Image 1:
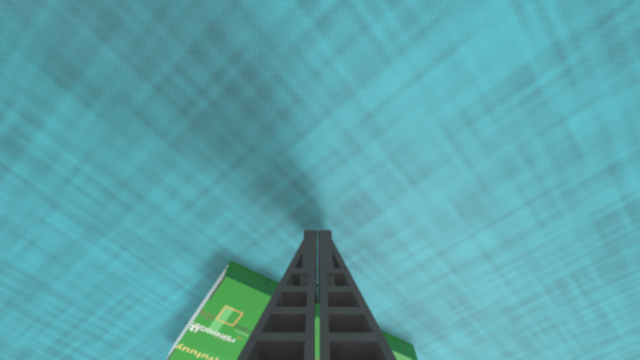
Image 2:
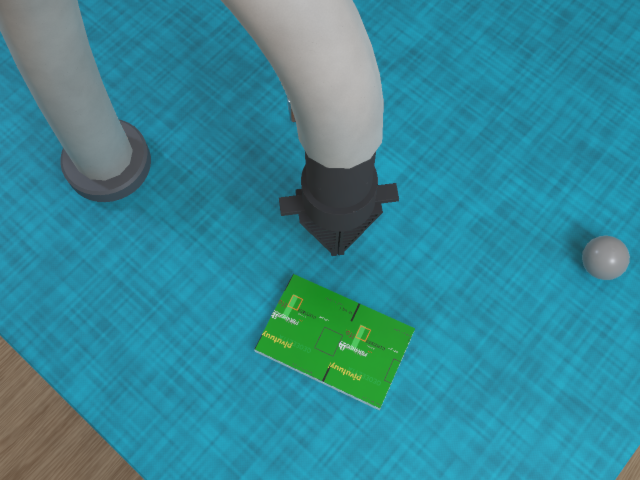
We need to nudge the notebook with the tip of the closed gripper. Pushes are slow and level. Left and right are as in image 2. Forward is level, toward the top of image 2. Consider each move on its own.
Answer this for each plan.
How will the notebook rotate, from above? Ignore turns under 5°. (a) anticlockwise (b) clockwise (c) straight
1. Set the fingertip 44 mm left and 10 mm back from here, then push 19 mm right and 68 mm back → a
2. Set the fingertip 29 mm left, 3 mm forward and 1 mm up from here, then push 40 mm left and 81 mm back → a
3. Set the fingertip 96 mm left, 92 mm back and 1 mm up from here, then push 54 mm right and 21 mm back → a
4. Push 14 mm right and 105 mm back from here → b
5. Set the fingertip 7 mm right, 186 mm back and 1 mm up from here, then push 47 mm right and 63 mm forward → a
